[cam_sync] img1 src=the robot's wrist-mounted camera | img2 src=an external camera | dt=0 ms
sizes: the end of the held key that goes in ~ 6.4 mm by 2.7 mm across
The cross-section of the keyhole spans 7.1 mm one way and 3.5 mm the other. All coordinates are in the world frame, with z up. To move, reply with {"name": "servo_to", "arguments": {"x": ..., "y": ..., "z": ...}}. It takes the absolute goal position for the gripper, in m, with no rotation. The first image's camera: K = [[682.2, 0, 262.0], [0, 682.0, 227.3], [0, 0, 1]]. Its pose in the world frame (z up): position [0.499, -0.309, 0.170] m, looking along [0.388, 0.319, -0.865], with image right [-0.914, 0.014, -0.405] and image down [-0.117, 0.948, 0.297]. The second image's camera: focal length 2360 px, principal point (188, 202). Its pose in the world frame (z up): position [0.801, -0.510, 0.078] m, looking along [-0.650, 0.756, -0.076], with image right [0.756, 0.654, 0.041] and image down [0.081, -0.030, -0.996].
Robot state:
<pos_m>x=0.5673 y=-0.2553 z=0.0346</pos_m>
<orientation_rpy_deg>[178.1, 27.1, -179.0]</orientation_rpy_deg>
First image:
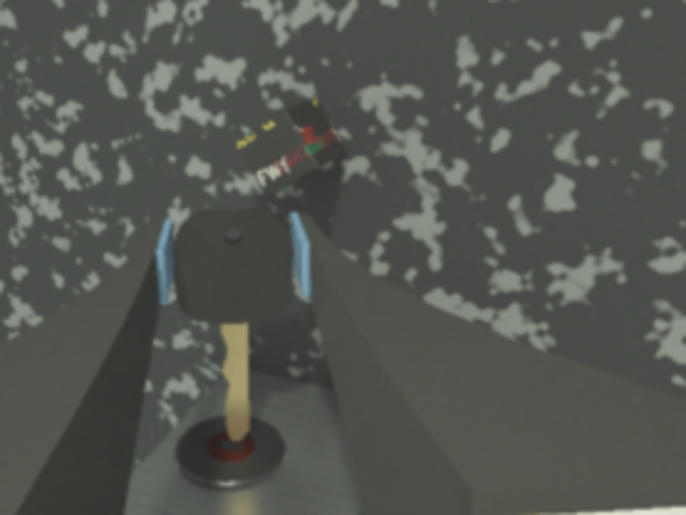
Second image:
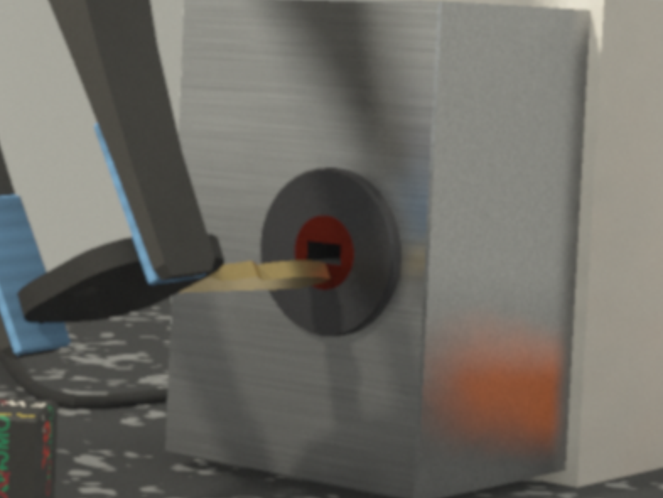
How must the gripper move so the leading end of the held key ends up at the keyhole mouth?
{"name": "servo_to", "arguments": {"x": 0.5671, "y": -0.2551, "z": 0.0380}}

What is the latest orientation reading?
[178.1, 27.1, -179.0]
